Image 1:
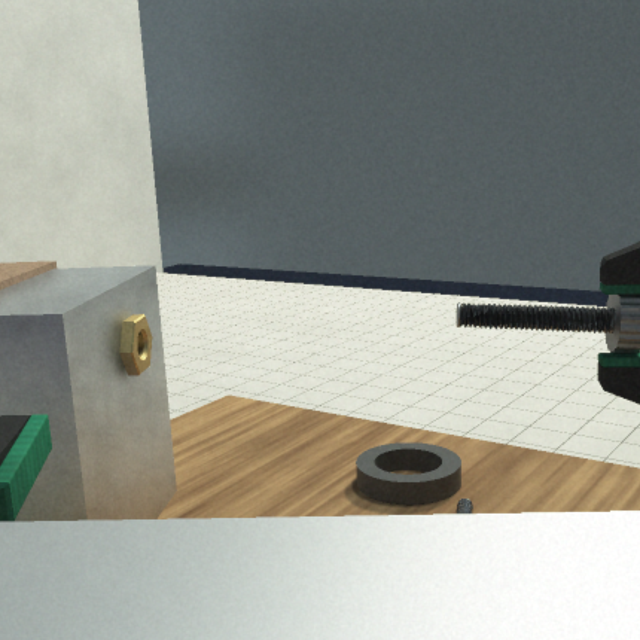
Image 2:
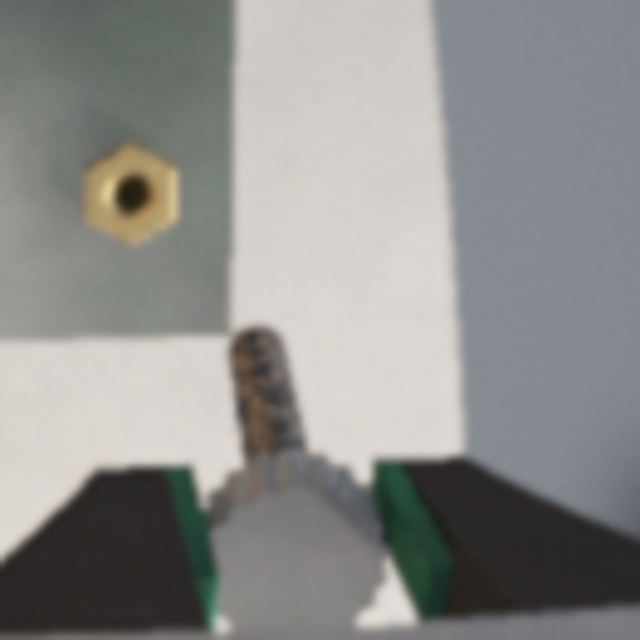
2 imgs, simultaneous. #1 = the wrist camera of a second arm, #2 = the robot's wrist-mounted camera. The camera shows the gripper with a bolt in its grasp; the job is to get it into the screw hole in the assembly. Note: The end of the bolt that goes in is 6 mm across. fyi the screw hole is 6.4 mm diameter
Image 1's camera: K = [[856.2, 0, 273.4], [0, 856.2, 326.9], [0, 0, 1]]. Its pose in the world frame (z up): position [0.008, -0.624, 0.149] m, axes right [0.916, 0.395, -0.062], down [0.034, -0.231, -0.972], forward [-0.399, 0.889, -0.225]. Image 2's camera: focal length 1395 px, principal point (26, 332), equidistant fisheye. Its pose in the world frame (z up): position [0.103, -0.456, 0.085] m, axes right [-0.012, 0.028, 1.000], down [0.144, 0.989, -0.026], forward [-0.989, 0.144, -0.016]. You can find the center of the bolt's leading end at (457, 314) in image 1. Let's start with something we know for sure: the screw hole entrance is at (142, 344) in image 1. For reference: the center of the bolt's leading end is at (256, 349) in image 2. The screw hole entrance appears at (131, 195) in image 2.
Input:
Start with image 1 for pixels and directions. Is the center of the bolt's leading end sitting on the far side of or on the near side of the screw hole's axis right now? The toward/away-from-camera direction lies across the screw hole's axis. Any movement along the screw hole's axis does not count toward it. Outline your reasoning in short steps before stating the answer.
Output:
Image 1: tip at (457, 314), screw hole at (142, 344)
Image 2: tip at (256, 349), screw hole at (131, 195)
Let g be the gap along the axis, d the offset away from image 1's camera, and s the offset downward in image 1
s ≈ -5.8 mm
In image 1 it looks 70.5 mm out along the axis: 0.94 g + 0.34 d = 70.5
In image 2 it looks 17.7 mm out along the axis: 0.28 g + 0.86 d - 0.43 s = 17.7
Solving: g = 77.8 mm, d = -7.6 mm
Answer: near side
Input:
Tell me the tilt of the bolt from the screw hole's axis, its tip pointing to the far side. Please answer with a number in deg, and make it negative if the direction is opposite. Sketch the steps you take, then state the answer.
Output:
Tip at (457, 314)
30 mm back along its center line: (594, 319)
If it were straight, that would be at (596, 311)
The difference has a component of 1.4 px to the far side
At about 0.8 px/mm, that's 1.4 / 0.8 = 1.7 mm
Its tail end leans asin(1.7 / 30) = 3° that way, so its tip points to the near side
Answer: -3
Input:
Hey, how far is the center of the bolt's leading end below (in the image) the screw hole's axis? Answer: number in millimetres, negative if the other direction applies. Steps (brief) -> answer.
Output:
Tip at (457, 314), screw hole at (142, 344)
Gap along the axis ≈ 77.5 mm
Pushed straight in, it lands at (132, 321)
Its miss has a component of 23.3 px toward the top of the picture
Scale that way ≈ 4.03 px/mm
Offset = 23.3 / 4.03 = 5.8 mm
Answer: -5.8
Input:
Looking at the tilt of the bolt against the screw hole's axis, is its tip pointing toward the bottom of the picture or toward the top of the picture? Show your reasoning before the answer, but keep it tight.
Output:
Tip at (457, 314)
30 mm back along its center line: (594, 319)
If it were straight, that would be at (596, 311)
The difference has a component of 7.9 px toward the bottom of the picture
At about 4.52 px/mm, that's 7.9 / 4.52 = 1.7 mm
Its tail end leans asin(1.7 / 30) = 3° that way, so its tip points toward the top of the picture
Answer: up
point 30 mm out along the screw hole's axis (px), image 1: (259, 342)
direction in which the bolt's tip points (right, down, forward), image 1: [-0.99, -0.04, 0.13]
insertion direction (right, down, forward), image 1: [-0.98, 0.02, 0.19]
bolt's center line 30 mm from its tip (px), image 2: (284, 505)
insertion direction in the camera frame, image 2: [0.01, -0.36, 0.93]
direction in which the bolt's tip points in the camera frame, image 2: [0.07, -0.40, 0.91]
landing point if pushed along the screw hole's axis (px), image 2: (179, 158)
